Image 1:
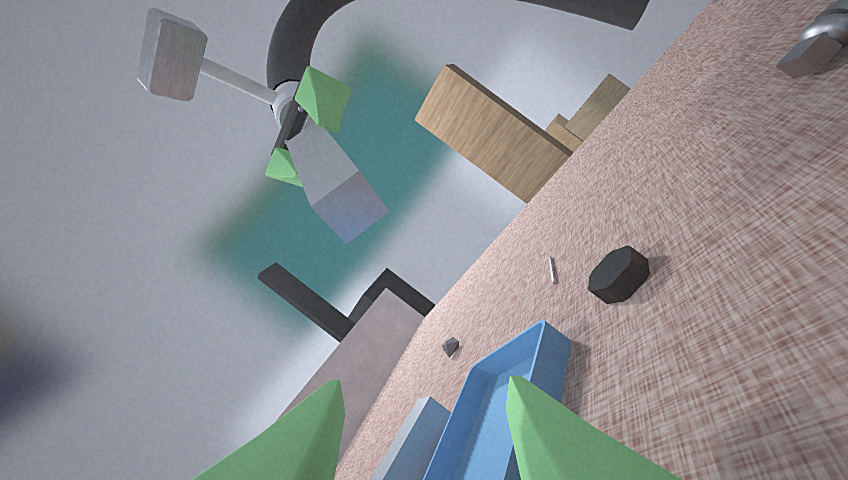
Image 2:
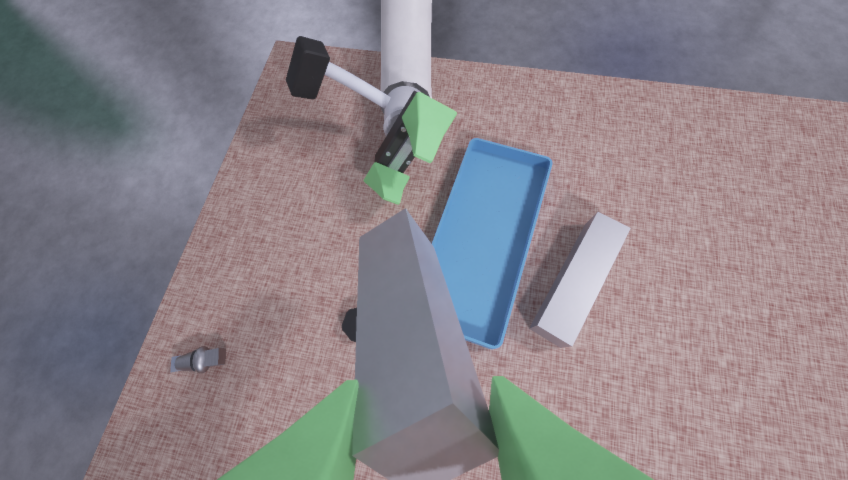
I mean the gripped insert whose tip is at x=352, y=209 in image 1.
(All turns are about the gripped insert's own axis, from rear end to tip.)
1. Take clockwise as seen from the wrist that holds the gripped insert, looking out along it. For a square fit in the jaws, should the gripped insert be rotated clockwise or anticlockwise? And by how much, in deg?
clockwise, 31°

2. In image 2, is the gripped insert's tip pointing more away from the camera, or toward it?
away

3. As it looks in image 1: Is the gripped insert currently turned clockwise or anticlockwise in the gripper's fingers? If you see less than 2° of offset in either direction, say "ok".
clockwise

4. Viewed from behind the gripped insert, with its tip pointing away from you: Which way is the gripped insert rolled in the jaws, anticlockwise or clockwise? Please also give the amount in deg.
anticlockwise, 31°

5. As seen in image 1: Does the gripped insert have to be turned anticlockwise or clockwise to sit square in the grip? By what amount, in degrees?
anticlockwise, 31°
